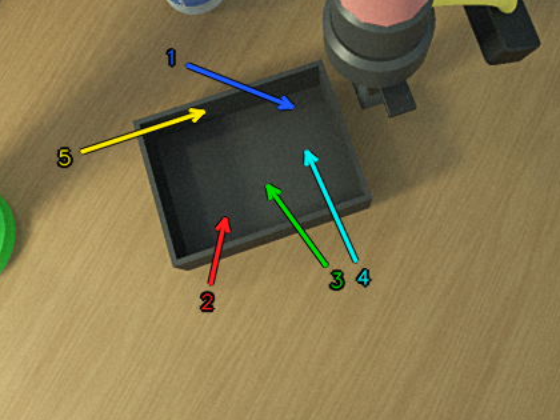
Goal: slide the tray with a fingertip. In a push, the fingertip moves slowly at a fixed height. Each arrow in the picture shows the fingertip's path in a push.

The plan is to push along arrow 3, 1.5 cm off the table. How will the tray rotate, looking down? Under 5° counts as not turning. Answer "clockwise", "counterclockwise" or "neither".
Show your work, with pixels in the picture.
The push goes from (325, 265) to (268, 186).
In the picture, it goes mostly up.
The center of mass is at (255, 167).
The push's line passes through the center of mass.
Pushing up, through the center of mass, slides it with almost no turn.
Answer: neither
